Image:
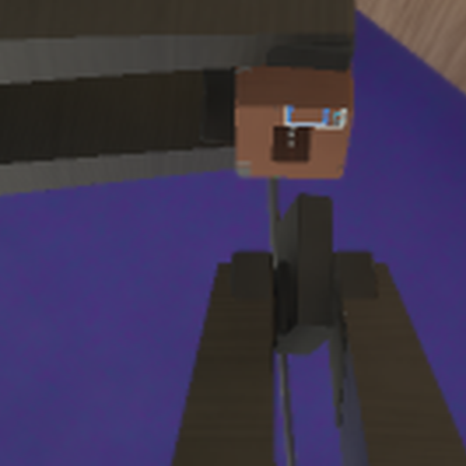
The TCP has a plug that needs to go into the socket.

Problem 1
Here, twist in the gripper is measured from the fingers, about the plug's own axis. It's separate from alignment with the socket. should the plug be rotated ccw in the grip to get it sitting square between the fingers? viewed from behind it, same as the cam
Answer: yes
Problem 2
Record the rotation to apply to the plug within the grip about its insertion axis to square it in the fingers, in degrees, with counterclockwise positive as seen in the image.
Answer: +15°
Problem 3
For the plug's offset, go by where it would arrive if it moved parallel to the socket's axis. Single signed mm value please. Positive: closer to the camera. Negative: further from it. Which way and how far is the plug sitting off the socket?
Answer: -5.6
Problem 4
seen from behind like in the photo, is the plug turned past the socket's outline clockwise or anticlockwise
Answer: clockwise
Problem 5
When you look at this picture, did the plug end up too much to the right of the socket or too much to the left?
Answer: right
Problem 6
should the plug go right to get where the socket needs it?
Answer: no
